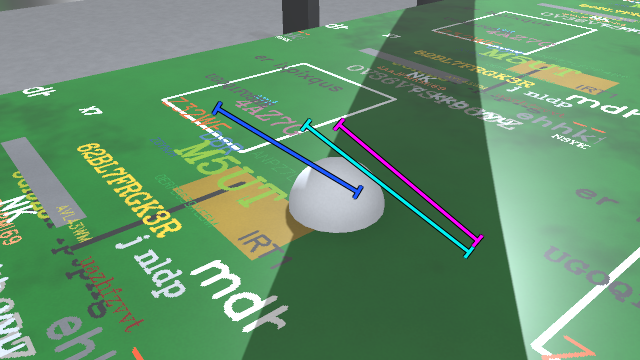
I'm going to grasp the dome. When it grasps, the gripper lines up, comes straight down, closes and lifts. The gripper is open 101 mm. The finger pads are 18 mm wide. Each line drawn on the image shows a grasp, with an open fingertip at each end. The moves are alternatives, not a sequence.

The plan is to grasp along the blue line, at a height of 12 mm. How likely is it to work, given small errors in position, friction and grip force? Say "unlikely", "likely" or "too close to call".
unlikely

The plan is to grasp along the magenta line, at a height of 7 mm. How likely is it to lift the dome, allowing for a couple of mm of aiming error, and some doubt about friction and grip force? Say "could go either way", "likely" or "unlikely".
unlikely
